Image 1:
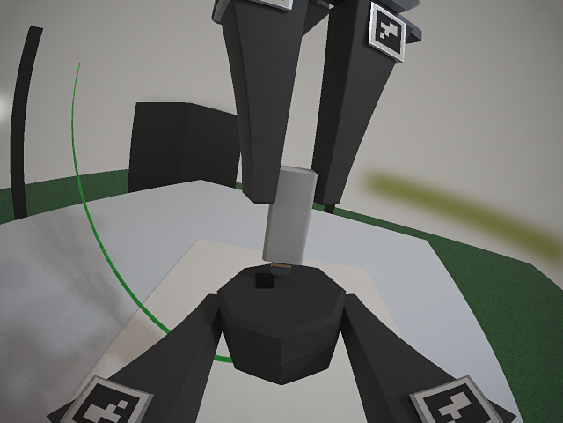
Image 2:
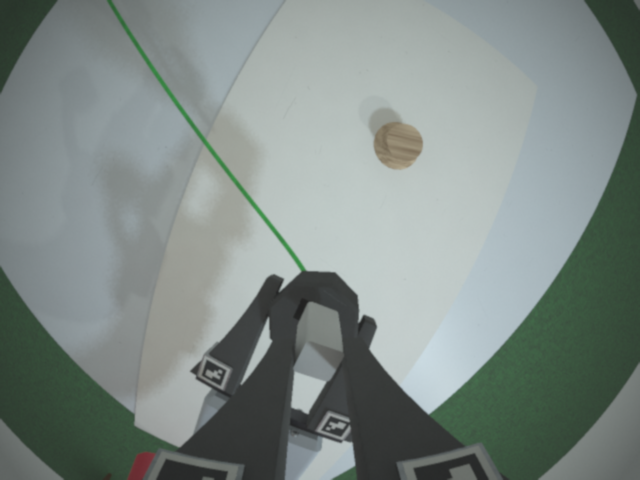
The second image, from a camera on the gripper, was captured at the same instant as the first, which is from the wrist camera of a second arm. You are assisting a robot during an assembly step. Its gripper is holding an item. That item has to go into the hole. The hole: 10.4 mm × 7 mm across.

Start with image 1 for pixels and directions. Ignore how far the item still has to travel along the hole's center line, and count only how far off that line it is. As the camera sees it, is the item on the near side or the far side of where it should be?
the far side

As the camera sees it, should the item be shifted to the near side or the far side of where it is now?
the near side

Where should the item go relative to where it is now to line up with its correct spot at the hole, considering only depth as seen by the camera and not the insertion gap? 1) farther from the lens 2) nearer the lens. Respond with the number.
2

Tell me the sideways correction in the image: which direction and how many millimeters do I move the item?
Left, 5 mm

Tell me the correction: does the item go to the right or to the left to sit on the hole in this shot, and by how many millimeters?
To the left, 5 millimeters

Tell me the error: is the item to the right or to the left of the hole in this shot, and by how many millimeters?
To the right, 5 millimeters

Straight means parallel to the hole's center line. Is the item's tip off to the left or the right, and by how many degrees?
The left, 8°

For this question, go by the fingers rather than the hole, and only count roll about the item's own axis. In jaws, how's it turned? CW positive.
+24°

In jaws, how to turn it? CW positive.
-24°

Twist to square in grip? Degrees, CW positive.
-24°

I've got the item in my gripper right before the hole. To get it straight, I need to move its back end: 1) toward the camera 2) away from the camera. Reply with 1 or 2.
2
